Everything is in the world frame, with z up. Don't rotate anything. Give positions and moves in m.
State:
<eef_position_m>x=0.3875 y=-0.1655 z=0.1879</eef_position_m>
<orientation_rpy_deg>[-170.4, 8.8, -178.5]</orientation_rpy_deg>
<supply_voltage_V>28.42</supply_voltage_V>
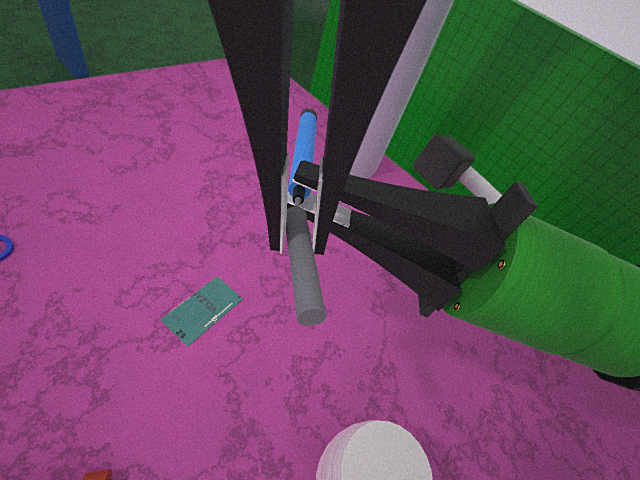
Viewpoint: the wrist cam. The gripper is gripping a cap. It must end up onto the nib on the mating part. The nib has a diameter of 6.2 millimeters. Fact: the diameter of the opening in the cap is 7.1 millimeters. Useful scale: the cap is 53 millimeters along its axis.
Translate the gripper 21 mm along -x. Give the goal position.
x=0.3665 y=-0.1655 z=0.1879
